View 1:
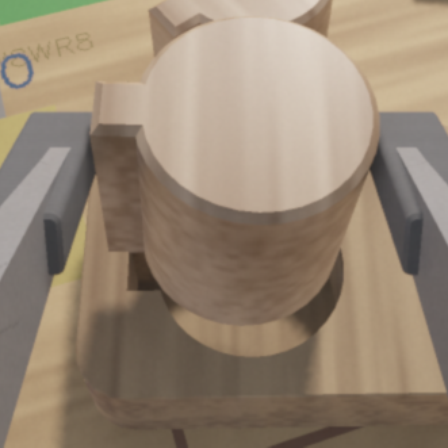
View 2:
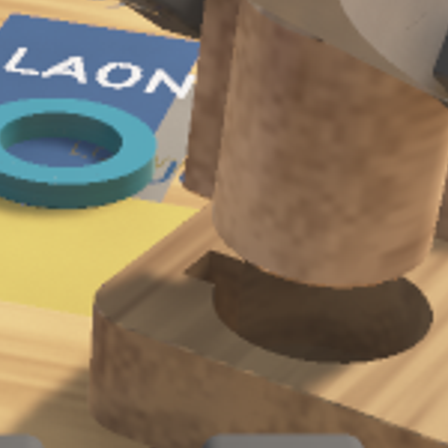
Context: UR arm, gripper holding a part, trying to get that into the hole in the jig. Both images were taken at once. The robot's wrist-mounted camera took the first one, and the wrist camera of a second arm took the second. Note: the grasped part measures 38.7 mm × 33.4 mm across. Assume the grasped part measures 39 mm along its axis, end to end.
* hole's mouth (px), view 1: [250, 265]
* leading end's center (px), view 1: [240, 233]
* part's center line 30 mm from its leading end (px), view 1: [252, 144]
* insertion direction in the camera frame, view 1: [0.00, 0.56, 0.83]
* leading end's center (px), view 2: [320, 231]
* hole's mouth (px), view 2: [322, 304]
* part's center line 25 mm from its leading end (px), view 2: [346, 82]
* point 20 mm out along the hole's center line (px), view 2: [337, 188]
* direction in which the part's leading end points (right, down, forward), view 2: [-0.09, 0.79, 0.60]
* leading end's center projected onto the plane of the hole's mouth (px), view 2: [312, 299]
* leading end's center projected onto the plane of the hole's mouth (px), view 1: [239, 262]
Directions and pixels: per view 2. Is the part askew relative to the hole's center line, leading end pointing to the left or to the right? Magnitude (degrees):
left, 2°
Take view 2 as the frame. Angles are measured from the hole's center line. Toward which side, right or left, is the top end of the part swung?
right
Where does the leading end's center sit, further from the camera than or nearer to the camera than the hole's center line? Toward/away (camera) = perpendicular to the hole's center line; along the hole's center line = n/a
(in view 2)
further
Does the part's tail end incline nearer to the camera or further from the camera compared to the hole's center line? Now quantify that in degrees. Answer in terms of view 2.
nearer, 2°
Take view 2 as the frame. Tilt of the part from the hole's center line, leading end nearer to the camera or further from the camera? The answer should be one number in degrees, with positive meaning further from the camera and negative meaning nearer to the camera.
2
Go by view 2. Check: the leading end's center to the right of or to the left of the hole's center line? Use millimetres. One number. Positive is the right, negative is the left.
-2
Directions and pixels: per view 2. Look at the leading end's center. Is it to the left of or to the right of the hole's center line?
left
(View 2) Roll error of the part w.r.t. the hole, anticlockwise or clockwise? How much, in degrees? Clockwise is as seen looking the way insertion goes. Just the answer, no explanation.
clockwise, 1°
